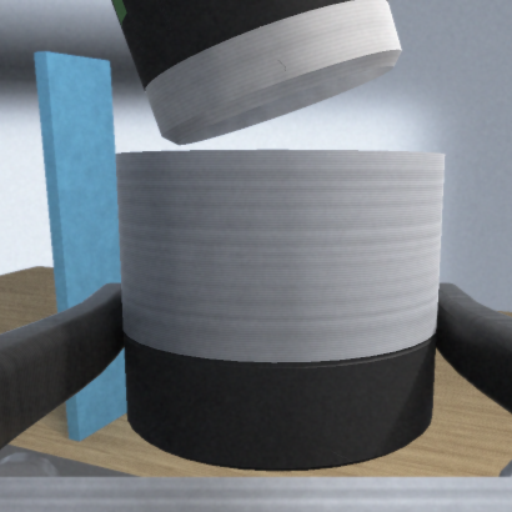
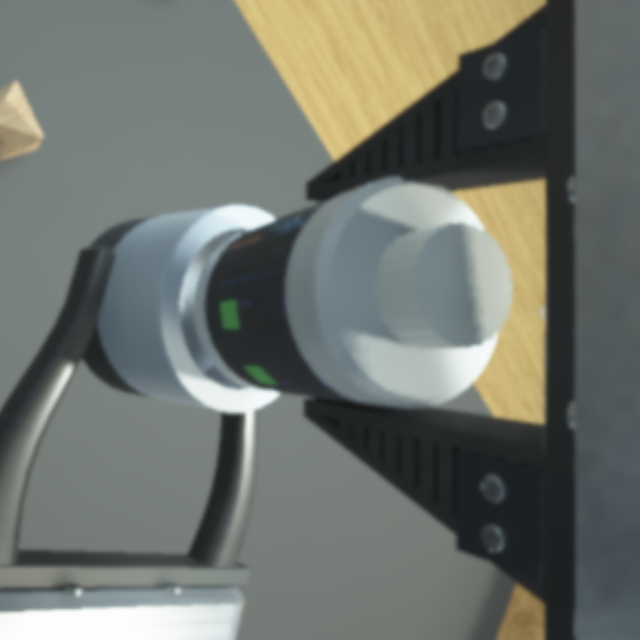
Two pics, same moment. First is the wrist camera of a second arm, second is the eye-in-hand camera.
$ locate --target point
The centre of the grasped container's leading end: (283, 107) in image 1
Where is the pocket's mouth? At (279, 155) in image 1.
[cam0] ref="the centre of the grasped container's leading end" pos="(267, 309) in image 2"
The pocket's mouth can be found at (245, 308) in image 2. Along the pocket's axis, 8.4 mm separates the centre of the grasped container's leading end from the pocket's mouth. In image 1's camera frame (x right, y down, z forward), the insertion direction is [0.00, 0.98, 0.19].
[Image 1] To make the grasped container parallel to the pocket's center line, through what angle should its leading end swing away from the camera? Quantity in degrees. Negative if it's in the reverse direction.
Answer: -1
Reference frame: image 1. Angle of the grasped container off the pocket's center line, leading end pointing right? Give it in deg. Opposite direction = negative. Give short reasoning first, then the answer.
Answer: Leading end at (283, 107)
10 mm back along its center line: (265, 52)
If it were straight, that would be at (283, 49)
The difference has a component of 18.2 px left
At about 5.61 px/mm, that's 18.2 / 5.61 = 3.2 mm
Its rear end leans asin(3.2 / 10) = 19° that way, so its leading end points right
=> 19
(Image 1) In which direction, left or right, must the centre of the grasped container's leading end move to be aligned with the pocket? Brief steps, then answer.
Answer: Leading end at (283, 107), pocket at (279, 155)
Gap along the axis ≈ 8.4 mm
Pushed straight in, it lands at (283, 155)
Its miss has a component of 3.7 px right
Scale that way ≈ 5.46 px/mm
Offset = 3.7 / 5.46 = 0.7 mm
=> left
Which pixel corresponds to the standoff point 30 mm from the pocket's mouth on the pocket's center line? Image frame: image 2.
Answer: (324, 310)
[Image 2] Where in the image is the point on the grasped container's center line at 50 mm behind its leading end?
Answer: (369, 296)
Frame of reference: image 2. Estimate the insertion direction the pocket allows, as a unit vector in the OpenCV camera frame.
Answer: [-0.72, 0.01, 0.69]
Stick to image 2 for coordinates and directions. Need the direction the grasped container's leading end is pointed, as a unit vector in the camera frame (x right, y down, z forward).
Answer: [-0.46, 0.08, 0.88]
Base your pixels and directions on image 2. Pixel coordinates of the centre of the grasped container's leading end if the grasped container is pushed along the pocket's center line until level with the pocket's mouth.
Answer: (246, 308)
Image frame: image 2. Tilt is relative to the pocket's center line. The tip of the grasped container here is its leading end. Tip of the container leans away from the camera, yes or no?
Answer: Yes
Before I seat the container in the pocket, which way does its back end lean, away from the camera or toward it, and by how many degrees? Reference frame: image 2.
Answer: Toward the camera, by 19 degrees.
